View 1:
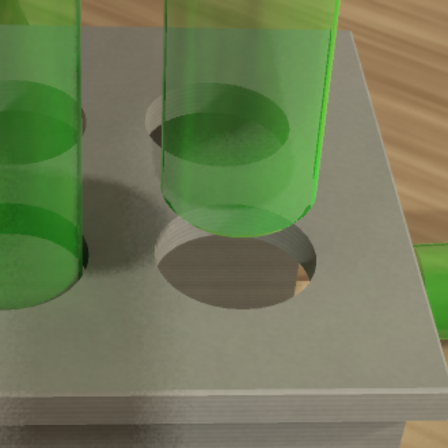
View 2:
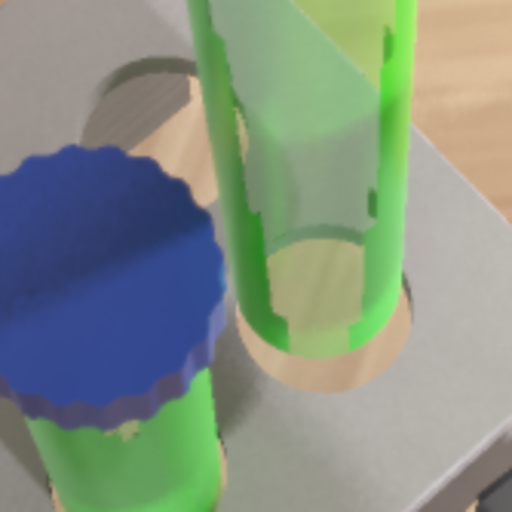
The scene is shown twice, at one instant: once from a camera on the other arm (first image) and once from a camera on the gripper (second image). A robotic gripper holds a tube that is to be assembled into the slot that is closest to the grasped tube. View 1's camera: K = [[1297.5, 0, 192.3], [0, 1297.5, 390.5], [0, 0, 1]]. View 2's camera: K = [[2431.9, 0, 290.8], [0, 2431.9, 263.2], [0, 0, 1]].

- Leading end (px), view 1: (237, 193)
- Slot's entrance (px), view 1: (235, 254)
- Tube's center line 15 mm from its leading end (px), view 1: (246, 70)
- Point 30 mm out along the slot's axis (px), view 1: (261, 8)
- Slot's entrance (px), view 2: (324, 307)
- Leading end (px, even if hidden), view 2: (317, 280)
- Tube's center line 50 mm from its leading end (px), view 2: (307, 91)
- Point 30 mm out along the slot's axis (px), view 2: (328, 209)
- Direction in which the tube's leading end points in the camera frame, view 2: [0.03, 0.30, 0.95]
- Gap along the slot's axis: 7.6 mm
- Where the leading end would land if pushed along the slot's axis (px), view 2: (316, 303)
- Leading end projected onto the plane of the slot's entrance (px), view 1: (232, 249)

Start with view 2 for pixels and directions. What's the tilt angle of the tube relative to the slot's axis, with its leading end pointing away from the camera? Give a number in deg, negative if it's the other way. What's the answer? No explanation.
0

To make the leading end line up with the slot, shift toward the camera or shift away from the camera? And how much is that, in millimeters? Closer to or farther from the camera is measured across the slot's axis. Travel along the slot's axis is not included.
Toward, 0.5 mm

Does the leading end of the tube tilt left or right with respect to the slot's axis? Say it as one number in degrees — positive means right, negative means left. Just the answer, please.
1
